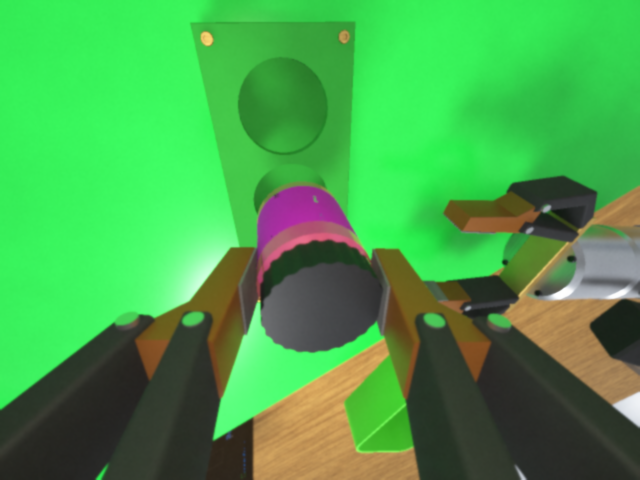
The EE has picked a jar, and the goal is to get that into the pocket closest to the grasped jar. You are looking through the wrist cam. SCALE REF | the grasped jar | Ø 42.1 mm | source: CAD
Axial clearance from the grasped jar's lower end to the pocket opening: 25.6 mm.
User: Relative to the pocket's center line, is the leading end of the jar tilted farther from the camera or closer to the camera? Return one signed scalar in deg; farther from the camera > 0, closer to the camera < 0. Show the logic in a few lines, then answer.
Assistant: If it were straight, the jar would be seen about 30° from end-on
It's seen about 29° from end-on
Its back end leans 30 - 29 = 1° closer to the camera, so its leading end points farther from the camera
So: 1
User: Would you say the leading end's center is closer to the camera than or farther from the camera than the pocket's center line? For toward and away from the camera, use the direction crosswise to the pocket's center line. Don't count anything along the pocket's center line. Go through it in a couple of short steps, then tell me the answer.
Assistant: Leading end at [299, 219], pocket at [291, 200]
Gap along the axis ≈ 25.6 mm
Pushed straight in, it lands at [293, 198]
Its miss has a component of 1.8 px closer to the camera
Scale that way ≈ 1.54 px/mm
Offset = 1.8 / 1.54 = 1.2 mm
So: Closer
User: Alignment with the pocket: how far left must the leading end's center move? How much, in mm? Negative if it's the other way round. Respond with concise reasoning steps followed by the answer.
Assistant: Leading end at [299, 219], pocket at [291, 200]
Gap along the axis ≈ 25.6 mm
Pushed straight in, it lands at [293, 198]
Its miss has a component of 1.8 px right
Scale that way ≈ 1.7 px/mm
Offset = 1.8 / 1.7 = 1.1 mm
So: 1.1
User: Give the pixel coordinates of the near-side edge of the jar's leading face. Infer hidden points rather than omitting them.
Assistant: [289, 185]
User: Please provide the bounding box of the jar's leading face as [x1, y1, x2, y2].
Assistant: [261, 183, 335, 250]
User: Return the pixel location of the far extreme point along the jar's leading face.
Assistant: [308, 248]
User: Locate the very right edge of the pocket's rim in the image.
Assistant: [327, 190]
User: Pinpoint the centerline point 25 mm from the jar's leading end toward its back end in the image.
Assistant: [306, 246]
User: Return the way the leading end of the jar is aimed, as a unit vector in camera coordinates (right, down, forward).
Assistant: [-0.18, -0.52, 0.84]
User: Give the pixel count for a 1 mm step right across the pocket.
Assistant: 1.7
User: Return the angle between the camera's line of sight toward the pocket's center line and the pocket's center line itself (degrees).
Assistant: 26
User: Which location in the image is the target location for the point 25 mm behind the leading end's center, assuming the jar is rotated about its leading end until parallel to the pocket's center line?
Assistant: [308, 247]
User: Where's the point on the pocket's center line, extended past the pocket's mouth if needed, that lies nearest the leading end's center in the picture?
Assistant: [298, 221]
